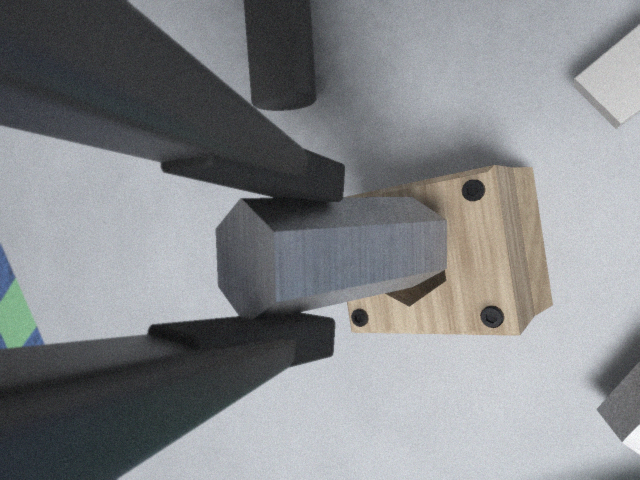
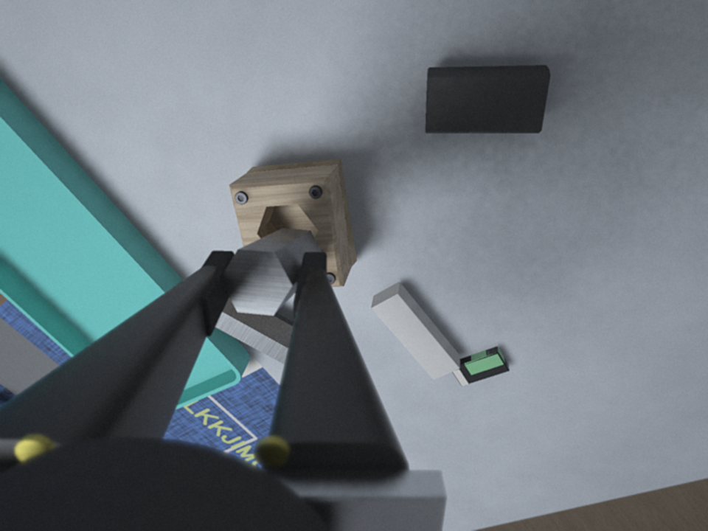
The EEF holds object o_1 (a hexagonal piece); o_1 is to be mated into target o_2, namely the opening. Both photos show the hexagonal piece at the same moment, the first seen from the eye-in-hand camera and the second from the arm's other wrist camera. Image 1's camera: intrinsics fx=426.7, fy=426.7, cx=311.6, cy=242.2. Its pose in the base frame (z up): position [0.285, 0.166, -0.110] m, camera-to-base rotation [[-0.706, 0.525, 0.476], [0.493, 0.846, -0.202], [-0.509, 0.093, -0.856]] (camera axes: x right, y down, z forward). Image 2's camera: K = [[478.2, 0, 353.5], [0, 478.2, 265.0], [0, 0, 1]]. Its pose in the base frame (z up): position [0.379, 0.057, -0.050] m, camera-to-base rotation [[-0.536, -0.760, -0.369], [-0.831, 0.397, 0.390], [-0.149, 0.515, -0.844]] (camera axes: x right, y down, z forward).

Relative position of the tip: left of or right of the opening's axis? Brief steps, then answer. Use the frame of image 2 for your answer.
Tip at (295, 253), opening at (286, 232)
Gap along the axis ≈ 7.4 mm
Pushed straight in, it lands at (300, 246)
Its miss has a component of 12.9 px right
Scale that way ≈ 2.2 px/mm
Offset = 12.9 / 2.2 = 5.9 mm
Answer: right

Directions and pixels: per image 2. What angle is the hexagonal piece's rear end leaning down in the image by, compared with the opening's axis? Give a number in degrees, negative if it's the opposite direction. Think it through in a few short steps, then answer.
Tip at (295, 253)
50 mm back along its center line: (257, 281)
If it were straight, that would be at (255, 313)
The difference has a component of 30.4 px up in the image
At about 2.66 px/mm, that's 30.4 / 2.66 = 11.4 mm
Its rear end leans asin(11.4 / 50) = 13° that way, so its tip points down in the image
Answer: -13

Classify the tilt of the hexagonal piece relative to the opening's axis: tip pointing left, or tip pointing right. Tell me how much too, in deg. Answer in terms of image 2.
2 deg left

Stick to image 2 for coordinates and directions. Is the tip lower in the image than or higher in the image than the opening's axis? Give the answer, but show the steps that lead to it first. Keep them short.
Tip at (295, 253), opening at (286, 232)
Gap along the axis ≈ 7.4 mm
Pushed straight in, it lands at (300, 246)
Its miss has a component of 14.0 px down in the image
Scale that way ≈ 2.11 px/mm
Offset = 14.0 / 2.11 = 6.6 mm
Answer: lower

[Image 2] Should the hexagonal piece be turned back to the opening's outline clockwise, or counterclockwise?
counterclockwise
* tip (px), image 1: (412, 242)
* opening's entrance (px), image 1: (402, 259)
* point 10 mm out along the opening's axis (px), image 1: (386, 264)
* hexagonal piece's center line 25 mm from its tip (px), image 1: (345, 250)
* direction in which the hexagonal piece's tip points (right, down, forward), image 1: [0.76, -0.07, 0.64]
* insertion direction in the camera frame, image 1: [0.60, -0.11, 0.80]
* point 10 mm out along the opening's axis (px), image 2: (280, 240)
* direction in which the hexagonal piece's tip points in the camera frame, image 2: [0.13, -0.21, 0.97]
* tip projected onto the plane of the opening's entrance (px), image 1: (423, 239)
